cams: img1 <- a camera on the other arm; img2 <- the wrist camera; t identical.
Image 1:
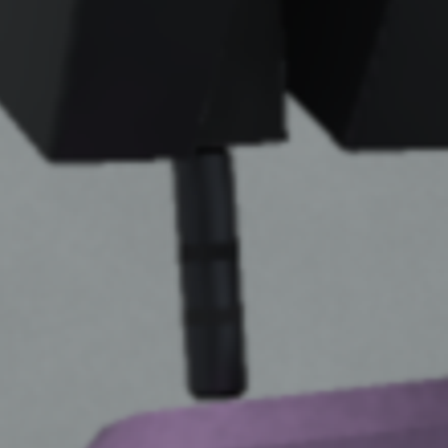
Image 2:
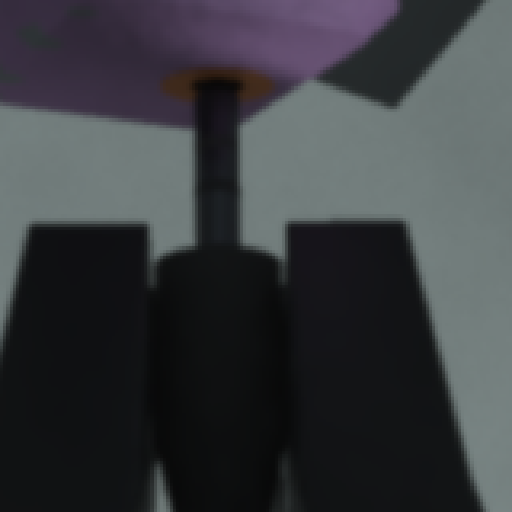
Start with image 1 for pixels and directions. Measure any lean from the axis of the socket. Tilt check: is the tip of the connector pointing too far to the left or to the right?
left

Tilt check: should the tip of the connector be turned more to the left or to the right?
right

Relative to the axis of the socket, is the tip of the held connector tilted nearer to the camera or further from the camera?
Further

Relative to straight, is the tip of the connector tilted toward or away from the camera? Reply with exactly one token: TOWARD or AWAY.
AWAY

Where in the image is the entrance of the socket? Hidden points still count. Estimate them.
[216, 410]

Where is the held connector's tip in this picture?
[218, 399]

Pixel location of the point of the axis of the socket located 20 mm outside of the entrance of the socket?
[173, 53]

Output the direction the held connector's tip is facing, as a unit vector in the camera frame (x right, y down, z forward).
[0.06, 0.99, 0.14]

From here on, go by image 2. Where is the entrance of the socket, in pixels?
[217, 85]

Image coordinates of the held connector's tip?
[216, 92]

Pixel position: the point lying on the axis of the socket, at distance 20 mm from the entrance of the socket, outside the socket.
[220, 343]

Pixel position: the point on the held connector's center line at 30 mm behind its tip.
[220, 477]

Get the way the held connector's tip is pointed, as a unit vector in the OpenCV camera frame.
[-0.02, -0.96, 0.29]

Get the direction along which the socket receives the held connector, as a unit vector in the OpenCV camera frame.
[-0.01, -0.98, 0.19]

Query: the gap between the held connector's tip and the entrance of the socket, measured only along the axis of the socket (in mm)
0.6 mm

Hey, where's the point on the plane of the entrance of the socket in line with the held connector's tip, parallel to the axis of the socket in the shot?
[216, 84]

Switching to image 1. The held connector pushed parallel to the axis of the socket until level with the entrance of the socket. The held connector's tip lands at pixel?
[219, 410]
